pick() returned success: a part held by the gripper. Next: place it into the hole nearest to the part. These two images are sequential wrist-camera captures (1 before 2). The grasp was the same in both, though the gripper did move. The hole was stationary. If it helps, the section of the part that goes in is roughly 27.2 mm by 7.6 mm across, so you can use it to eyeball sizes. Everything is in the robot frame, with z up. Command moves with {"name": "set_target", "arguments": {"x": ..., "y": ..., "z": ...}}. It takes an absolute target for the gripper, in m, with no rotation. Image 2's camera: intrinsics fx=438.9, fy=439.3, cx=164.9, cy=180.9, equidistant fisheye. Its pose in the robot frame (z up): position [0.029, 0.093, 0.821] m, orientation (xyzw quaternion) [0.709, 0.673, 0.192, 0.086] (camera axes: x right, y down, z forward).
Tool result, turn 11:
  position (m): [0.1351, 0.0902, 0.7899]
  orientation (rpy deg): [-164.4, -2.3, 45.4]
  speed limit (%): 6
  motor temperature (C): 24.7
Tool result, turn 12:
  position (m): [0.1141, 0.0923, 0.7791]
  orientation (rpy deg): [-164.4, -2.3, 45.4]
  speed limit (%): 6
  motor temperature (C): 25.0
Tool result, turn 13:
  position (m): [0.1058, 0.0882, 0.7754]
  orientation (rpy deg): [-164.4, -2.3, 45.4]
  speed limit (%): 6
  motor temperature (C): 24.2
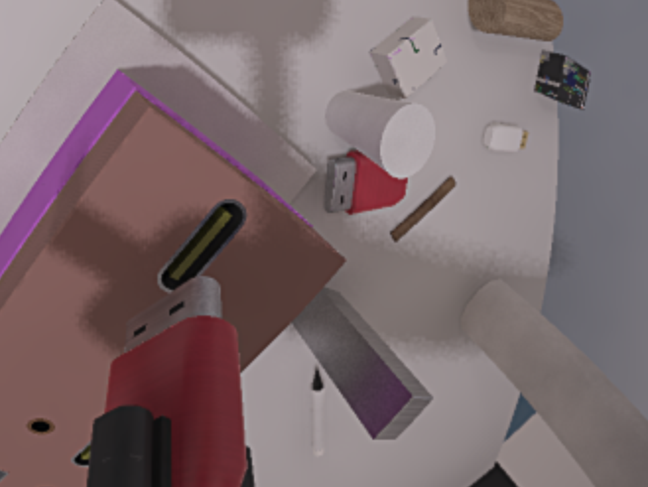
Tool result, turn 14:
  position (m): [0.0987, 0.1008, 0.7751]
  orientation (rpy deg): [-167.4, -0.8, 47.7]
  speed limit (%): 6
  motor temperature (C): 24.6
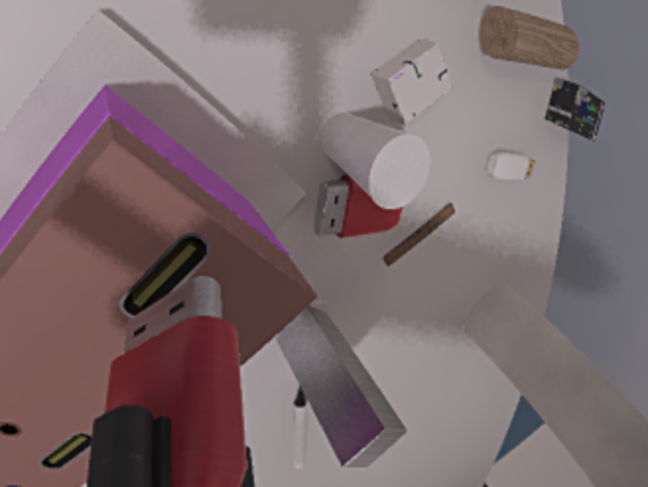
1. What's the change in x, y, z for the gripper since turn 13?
[-0.0071, 0.0126, -0.0003]
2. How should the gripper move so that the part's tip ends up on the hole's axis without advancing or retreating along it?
{"name": "set_target", "arguments": {"x": 0.0987, "y": 0.1010, "z": 0.7751}}
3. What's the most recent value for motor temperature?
24.6 C
